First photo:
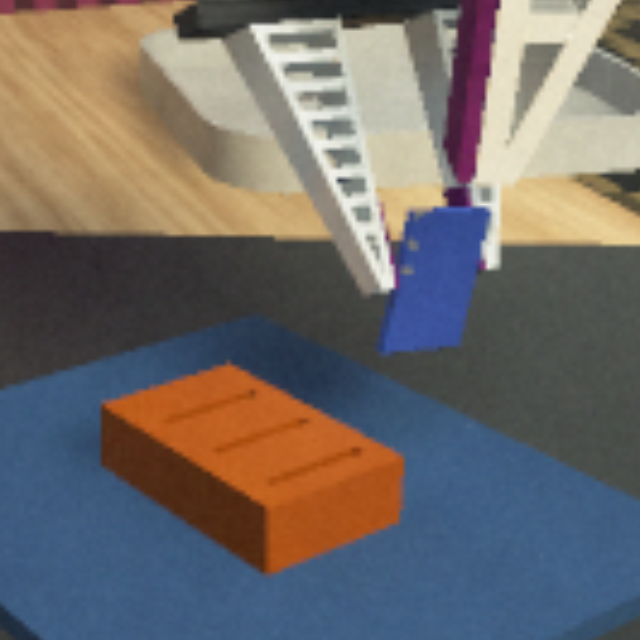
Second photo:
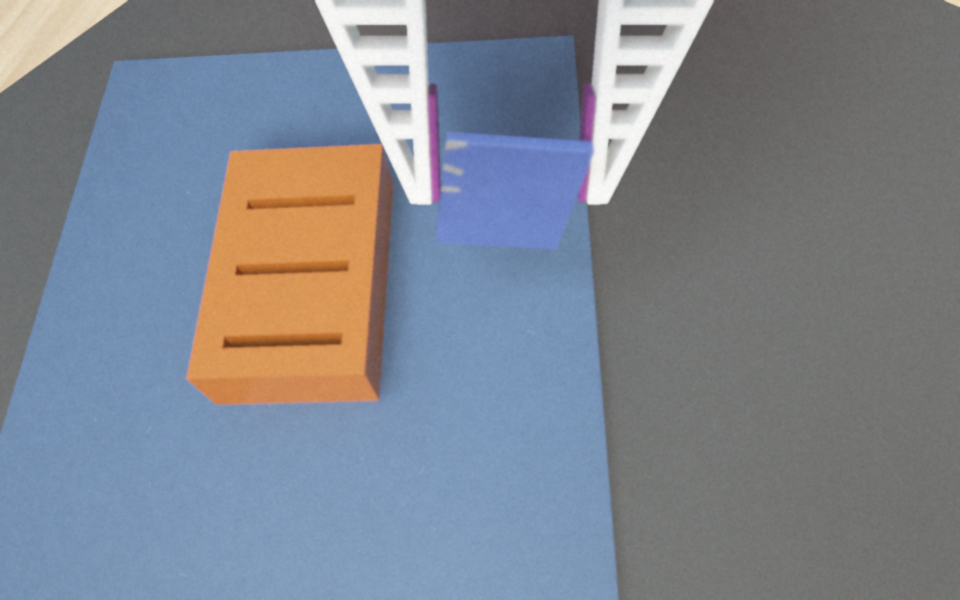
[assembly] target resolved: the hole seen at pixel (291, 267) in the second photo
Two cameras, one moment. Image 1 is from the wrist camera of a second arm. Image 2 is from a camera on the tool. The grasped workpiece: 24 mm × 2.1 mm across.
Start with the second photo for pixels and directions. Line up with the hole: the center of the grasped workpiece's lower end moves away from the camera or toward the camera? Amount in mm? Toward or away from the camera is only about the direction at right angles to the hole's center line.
15 mm away
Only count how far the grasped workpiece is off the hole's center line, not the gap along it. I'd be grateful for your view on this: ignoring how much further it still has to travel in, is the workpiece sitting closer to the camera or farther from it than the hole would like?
closer
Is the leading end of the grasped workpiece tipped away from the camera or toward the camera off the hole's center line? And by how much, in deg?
5° away
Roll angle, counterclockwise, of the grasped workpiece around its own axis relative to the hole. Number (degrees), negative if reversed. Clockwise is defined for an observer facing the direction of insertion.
0
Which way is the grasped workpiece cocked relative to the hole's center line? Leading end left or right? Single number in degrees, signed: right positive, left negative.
-9
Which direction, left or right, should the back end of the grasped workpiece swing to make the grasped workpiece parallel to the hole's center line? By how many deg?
9° left
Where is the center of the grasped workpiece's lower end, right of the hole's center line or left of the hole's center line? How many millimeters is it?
41 mm right
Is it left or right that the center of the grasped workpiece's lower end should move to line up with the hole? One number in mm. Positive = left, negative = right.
+41
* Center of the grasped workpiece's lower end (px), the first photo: [418, 348]
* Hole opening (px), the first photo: [260, 435]
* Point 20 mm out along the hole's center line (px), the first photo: [263, 347]
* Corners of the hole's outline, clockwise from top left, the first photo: [210, 449], [301, 417], [309, 422], [218, 454]
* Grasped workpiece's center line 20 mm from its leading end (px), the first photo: [438, 262]
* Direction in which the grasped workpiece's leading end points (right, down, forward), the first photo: [-0.16, 0.92, 0.35]
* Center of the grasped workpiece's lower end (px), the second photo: [496, 241]
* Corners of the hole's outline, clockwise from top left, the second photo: [236, 264], [349, 260], [348, 271], [234, 275]
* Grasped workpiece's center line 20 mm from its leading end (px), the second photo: [510, 184]
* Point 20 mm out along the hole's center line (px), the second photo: [260, 215]
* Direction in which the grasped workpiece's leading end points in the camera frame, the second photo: [-0.11, 0.43, 0.90]
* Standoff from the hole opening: 9 mm
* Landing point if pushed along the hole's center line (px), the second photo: [498, 263]
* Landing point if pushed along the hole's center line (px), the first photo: [415, 383]
